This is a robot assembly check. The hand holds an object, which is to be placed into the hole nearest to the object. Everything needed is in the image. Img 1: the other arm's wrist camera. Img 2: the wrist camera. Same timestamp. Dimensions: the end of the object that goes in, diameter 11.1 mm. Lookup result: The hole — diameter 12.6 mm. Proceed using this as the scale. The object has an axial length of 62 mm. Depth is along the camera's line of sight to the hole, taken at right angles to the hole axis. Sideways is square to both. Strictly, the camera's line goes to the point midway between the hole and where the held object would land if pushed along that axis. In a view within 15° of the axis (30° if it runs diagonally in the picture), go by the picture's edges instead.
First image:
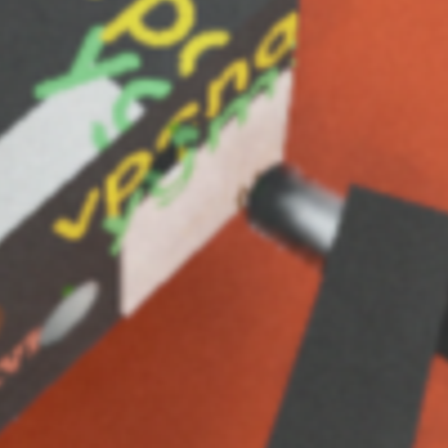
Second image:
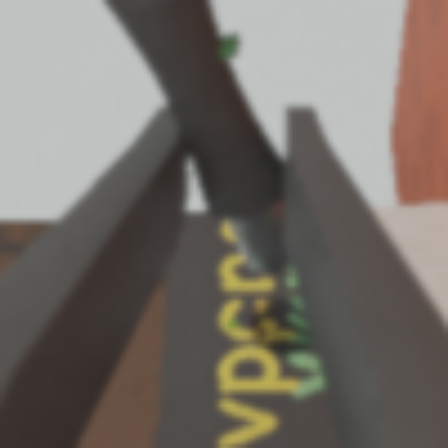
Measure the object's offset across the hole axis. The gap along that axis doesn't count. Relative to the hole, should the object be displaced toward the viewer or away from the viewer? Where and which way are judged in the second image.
Toward the viewer
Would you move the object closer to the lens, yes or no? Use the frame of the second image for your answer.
Yes
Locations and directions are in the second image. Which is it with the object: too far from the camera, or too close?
Too far from the camera, 5.0 mm.
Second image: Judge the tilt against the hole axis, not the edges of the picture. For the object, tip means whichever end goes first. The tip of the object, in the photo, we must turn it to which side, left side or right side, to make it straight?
left
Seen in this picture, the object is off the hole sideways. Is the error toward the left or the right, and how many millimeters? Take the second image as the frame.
Toward the left, 1.9 mm
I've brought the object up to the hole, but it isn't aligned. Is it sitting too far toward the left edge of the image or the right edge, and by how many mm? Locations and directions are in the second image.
The left edge, 1.9 mm
